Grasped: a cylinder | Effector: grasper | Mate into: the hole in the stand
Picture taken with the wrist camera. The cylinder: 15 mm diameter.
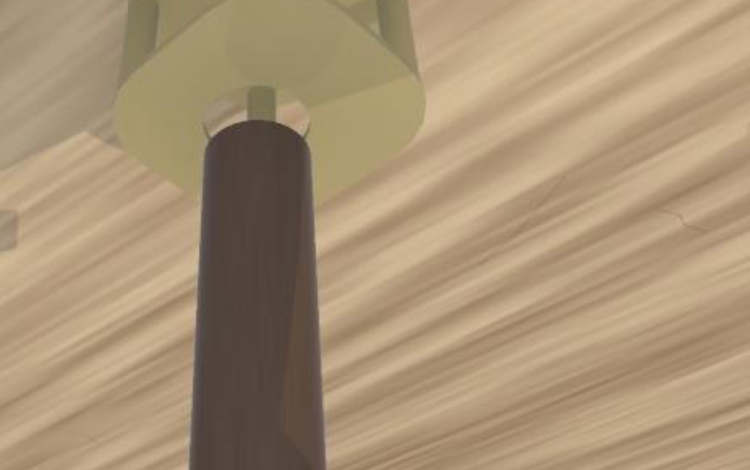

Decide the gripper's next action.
It's lined up and straight, so push it straight in.
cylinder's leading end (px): [257, 159]
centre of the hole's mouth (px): [256, 125]
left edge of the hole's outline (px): [203, 125]
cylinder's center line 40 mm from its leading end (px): [257, 407]
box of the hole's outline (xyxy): [203, 86, 309, 162]
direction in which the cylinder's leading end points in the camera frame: [0.00, -0.70, 0.71]
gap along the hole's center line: 6.8 mm
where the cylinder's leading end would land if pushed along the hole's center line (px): [257, 125]
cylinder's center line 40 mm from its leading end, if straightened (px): [257, 407]
